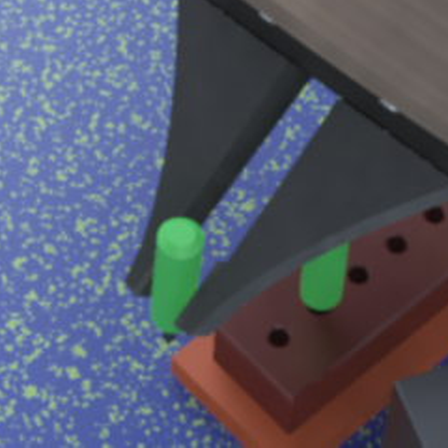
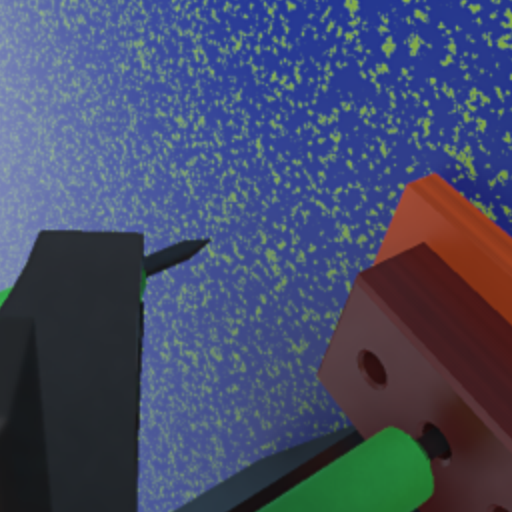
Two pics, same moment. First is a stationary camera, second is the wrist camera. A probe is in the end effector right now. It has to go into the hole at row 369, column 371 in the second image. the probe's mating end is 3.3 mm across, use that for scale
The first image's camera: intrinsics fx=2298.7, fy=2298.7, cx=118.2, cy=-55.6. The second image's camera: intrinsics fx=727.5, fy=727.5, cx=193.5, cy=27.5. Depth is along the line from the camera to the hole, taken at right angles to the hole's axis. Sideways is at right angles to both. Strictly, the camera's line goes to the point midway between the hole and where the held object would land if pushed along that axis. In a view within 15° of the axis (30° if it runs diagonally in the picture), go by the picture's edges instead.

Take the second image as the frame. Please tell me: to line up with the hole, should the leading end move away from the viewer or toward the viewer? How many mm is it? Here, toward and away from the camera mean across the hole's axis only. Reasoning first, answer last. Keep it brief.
The second image: leading end at [210, 239], hole at [371, 369]
The first image: leading end at [168, 344], hole at [279, 336]
Let g be the gap along the axis, d the offset away from the second image's camera, and s the offset downward in the second image
s ≈ -28.9 mm
In the second image it looks 13.0 mm out along the axis: 0.81 g + 0.58 d + 0.08 s = 13.0
In the first image it looks -4.8 mm out along the axis: 0.5 g - 0.81 d + 0.31 s = -4.8
Solving: g = 15.7 mm, d = 4.5 mm
So: 4.5 mm toward

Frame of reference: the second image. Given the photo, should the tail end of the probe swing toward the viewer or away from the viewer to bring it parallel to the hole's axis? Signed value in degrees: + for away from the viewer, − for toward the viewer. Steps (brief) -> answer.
If it were straight, the probe would be seen about 61° from end-on
It's seen about 65° from end-on
Its tail end leans 65 - 61 = 4° away from the viewer, so its leading end points toward the viewer
So: -4
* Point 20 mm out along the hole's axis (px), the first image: [283, 293]
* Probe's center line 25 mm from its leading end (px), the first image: [174, 294]
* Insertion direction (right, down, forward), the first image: [0.00, 0.63, 0.77]
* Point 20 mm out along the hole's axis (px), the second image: [277, 424]
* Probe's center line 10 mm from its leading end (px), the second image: [159, 261]
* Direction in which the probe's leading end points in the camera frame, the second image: [0.85, -0.21, 0.49]
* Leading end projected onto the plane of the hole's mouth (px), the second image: [281, 212]
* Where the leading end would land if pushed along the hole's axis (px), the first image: [167, 377]
